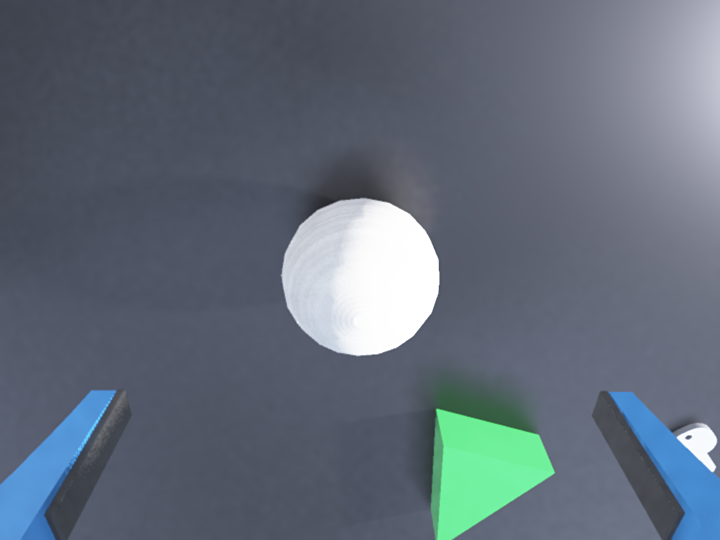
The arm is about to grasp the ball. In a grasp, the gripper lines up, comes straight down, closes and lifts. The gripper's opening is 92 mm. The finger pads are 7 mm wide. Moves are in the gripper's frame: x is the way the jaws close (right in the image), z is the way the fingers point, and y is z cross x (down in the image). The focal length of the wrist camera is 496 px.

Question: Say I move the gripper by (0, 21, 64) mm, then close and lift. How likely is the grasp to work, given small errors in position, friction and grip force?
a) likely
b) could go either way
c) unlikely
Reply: c

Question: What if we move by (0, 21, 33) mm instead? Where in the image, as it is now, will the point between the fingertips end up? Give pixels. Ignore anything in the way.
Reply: (360, 373)

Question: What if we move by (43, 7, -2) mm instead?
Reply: (574, 433)

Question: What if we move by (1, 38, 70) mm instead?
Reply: (359, 341)

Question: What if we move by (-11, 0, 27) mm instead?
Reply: (318, 322)

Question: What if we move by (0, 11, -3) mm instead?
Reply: (363, 453)

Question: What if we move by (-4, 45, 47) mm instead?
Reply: (345, 400)

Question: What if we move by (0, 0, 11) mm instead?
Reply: (363, 364)

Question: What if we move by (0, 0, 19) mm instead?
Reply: (362, 343)
